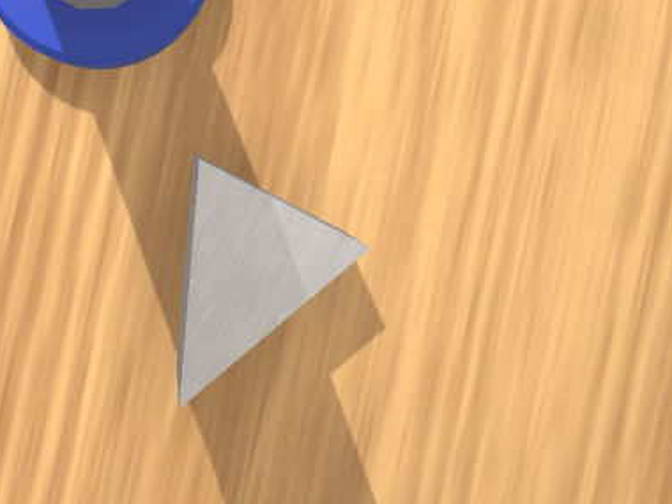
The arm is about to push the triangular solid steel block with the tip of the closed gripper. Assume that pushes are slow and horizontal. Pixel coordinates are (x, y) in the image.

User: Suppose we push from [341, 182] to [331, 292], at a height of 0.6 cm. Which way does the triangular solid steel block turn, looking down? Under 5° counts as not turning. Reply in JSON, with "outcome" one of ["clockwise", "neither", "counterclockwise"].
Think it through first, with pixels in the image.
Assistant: In the image, it goes mostly down.
The center of mass is at [243, 260]. Projected to the push's height, it's at [239, 254].
The push's line passes right of the center of mass.
Pushing down, right of the center of mass, turns it clockwise.
Answer: {"outcome": "clockwise"}
